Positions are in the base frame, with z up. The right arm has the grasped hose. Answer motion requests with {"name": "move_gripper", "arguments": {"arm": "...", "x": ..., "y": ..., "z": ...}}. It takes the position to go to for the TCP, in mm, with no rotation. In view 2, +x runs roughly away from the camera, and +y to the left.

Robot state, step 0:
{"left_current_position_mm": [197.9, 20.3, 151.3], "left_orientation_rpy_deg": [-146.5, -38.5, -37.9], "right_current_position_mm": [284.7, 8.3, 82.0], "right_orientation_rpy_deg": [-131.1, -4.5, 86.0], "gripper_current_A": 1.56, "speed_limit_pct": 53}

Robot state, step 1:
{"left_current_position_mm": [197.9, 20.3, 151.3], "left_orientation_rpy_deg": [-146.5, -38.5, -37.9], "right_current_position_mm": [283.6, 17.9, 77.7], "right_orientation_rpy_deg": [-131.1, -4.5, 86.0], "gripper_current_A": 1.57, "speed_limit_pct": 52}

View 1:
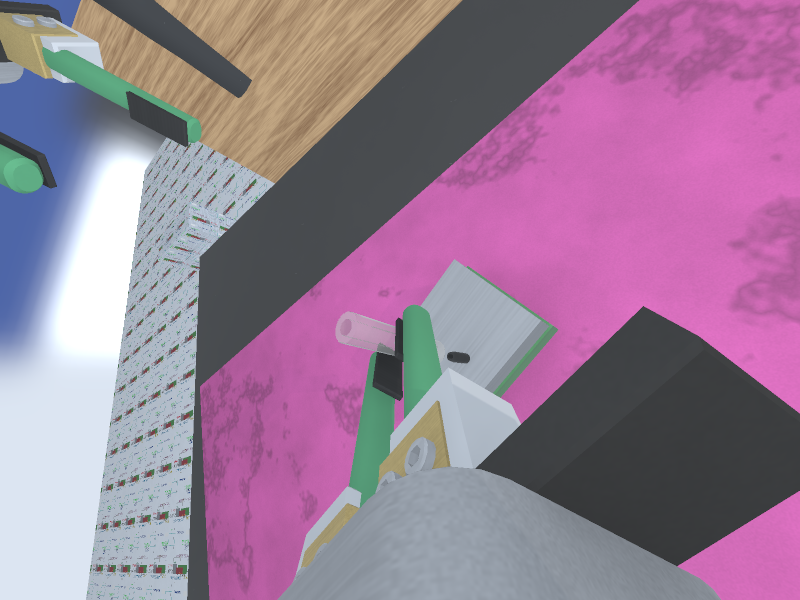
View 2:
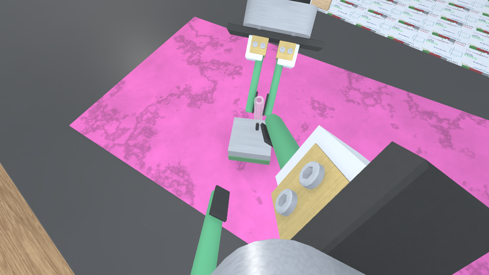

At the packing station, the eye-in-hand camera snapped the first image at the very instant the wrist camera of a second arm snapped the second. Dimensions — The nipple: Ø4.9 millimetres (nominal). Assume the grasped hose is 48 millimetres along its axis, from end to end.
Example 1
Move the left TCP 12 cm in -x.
{"name": "move_gripper", "arguments": {"arm": "left", "x": 77.9, "y": 20.3, "z": 151.3}}
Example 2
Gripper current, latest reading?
1.57 A
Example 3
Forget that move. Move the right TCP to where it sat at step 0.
{"name": "move_gripper", "arguments": {"arm": "right", "x": 284.7, "y": 8.3, "z": 82.0}}
